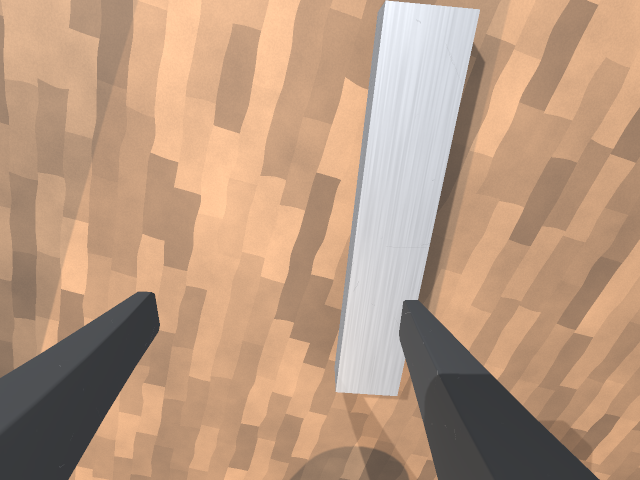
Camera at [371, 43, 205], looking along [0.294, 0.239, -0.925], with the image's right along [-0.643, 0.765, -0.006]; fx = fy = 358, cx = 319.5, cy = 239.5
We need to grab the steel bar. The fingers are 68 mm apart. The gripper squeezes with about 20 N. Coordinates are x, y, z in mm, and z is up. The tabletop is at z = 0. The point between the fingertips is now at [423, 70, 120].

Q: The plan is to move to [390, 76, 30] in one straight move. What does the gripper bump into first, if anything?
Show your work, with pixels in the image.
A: Path of the gripper's tip: [279, 313] to [349, 172]
Height above the table: 120 mm to 30 mm
Nothing is in the way.
Answer: Nothing

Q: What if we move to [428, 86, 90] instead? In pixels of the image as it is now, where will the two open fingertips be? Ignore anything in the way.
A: [222, 296] and [404, 302]

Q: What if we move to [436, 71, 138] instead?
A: [101, 387] and [380, 396]

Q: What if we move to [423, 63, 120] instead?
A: [133, 294] and [381, 302]

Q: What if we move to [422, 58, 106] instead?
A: [146, 260] and [366, 267]
